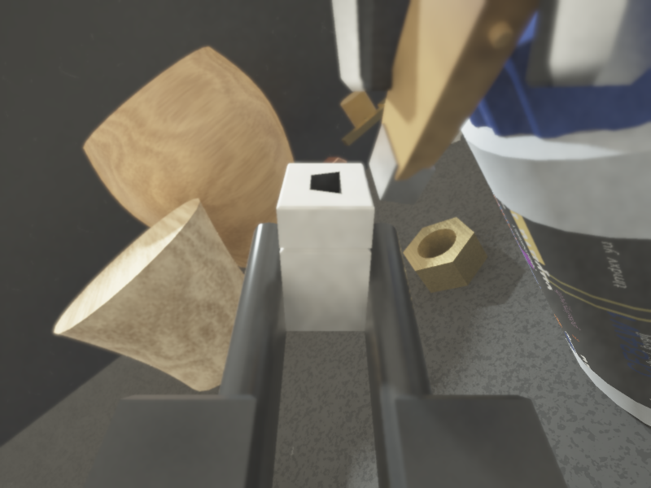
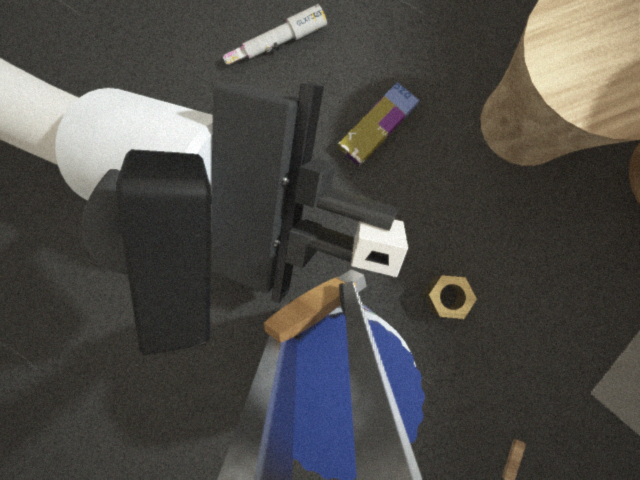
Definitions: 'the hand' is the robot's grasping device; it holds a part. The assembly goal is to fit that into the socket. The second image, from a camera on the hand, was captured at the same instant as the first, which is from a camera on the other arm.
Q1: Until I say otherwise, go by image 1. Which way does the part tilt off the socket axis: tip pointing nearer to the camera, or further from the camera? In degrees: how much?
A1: Further, 34°

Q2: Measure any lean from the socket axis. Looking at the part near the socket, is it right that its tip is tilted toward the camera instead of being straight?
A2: No

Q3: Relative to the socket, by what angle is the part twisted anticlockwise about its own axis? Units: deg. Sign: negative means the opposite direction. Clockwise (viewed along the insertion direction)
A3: 13

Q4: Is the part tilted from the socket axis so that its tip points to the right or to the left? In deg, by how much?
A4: Left, 8°

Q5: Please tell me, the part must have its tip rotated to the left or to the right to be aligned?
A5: To the right.

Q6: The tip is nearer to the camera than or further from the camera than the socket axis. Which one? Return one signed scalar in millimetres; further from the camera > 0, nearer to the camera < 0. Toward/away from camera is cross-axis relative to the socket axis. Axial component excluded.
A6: -6

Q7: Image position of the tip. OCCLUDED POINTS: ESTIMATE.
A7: (389, 180)

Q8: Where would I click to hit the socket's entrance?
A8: (325, 181)

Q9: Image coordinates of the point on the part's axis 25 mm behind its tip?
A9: (451, 39)

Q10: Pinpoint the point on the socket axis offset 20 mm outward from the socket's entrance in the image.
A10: (325, 58)

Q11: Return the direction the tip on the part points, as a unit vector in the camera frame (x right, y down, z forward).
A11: [-0.09, 0.41, 0.91]

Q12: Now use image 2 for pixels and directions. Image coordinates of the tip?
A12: (357, 276)

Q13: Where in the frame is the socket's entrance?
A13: (378, 257)

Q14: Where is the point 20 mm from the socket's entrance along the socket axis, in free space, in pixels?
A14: (378, 285)

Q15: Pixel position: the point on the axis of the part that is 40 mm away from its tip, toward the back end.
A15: (288, 321)

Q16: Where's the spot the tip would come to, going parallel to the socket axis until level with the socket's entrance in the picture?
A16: (357, 273)

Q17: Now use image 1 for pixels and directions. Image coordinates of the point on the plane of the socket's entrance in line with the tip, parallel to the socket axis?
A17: (387, 196)
